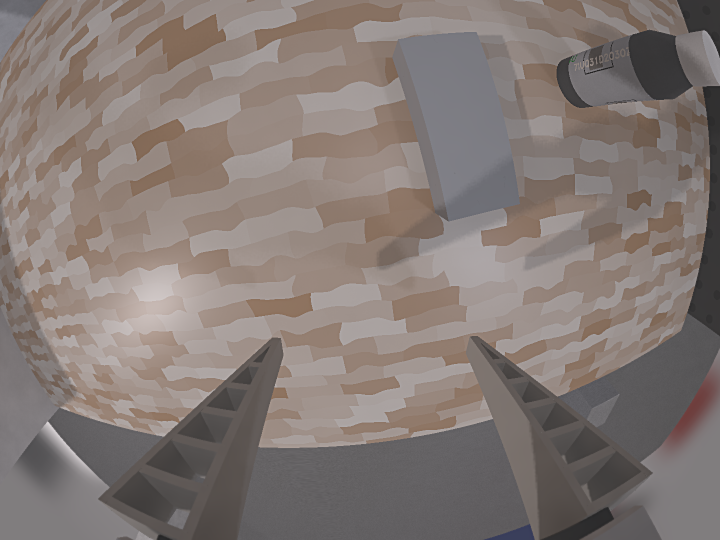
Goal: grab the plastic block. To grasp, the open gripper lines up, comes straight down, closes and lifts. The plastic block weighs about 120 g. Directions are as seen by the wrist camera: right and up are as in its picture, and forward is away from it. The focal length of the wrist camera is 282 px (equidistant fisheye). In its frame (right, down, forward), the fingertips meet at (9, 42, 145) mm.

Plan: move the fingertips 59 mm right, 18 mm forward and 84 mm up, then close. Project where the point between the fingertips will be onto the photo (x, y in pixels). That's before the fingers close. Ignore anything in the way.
(468, 201)

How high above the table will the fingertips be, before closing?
7 mm

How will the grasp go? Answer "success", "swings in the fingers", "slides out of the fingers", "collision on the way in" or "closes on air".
success

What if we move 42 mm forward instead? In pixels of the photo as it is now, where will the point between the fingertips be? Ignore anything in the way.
(373, 331)

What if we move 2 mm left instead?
(373, 348)

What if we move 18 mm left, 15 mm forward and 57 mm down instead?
(346, 425)

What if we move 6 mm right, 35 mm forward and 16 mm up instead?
(383, 309)
